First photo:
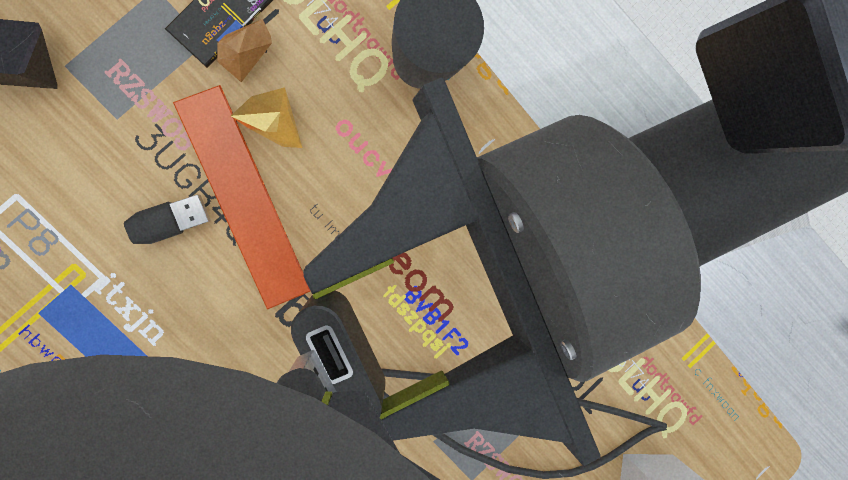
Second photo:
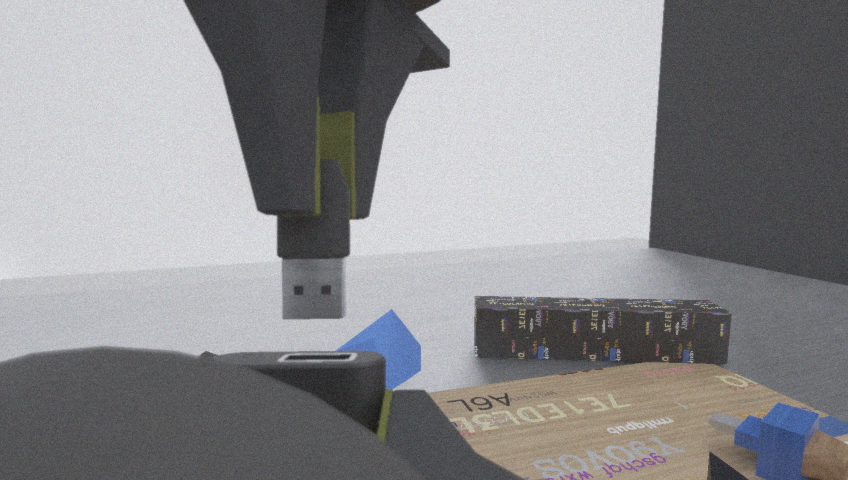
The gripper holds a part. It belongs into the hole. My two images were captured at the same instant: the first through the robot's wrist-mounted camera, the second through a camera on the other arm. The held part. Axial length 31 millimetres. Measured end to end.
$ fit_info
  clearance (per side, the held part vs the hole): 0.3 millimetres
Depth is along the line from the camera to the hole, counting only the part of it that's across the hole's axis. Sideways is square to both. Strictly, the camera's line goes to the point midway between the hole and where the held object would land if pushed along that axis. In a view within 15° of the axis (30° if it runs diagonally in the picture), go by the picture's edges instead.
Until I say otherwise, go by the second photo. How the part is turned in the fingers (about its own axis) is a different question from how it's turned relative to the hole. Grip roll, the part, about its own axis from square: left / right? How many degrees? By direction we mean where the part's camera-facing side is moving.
22.8° right

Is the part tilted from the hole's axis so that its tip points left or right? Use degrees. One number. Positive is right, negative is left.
0.0

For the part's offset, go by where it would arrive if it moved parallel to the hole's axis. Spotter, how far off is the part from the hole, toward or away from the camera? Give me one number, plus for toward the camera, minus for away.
-2 mm

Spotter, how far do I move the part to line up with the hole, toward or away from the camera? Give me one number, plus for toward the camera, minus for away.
+2 mm

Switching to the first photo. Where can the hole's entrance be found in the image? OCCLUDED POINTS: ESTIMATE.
(329, 355)

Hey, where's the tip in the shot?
(317, 375)

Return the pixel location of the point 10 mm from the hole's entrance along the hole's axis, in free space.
(321, 372)

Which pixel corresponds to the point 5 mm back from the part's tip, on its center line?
(312, 384)

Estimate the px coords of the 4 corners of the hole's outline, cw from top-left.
(309, 336), (327, 328), (349, 373), (331, 380)

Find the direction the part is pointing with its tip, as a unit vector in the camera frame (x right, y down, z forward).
[-0.01, -0.15, 0.99]

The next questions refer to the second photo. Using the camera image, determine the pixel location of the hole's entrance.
(318, 357)

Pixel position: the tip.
(314, 317)

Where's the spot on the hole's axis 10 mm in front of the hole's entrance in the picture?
(317, 305)

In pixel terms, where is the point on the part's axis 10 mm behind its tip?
(314, 267)

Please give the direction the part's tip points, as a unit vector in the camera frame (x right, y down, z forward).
[0.01, 1.00, -0.02]

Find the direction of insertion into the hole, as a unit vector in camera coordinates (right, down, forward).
[0.01, 1.00, -0.02]

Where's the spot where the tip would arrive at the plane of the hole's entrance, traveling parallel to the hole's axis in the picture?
(315, 355)

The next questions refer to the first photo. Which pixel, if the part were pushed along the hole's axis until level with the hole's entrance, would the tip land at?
(323, 362)
